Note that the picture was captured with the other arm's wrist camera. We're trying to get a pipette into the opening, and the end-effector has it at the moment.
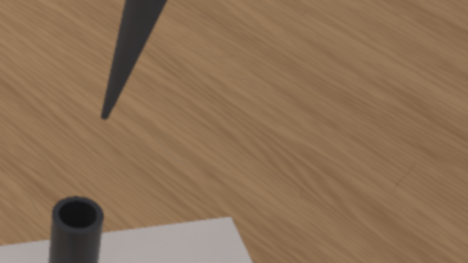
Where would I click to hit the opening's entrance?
(77, 214)

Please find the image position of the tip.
(104, 117)

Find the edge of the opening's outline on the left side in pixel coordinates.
(58, 212)

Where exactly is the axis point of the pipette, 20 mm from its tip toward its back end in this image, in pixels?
(123, 63)

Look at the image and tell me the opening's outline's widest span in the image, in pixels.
39 px

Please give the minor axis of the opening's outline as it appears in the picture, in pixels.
28 px

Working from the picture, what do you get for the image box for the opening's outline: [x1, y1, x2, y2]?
[58, 200, 97, 228]

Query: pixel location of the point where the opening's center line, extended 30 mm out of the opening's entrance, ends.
(84, 139)

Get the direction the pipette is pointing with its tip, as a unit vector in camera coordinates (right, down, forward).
[-0.18, 0.67, 0.72]

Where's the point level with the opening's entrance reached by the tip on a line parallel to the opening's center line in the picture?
(93, 220)

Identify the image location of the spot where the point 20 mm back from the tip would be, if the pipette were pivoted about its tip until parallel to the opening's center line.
(110, 58)

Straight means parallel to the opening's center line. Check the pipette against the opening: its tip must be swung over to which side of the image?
Right

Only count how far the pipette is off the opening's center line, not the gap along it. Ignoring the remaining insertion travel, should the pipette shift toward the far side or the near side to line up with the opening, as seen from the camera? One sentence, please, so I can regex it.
It should shift toward the far side.

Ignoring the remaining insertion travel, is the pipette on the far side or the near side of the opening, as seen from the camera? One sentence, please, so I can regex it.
It is on the near side.

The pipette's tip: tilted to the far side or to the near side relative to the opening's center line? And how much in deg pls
far side, 3.3 deg
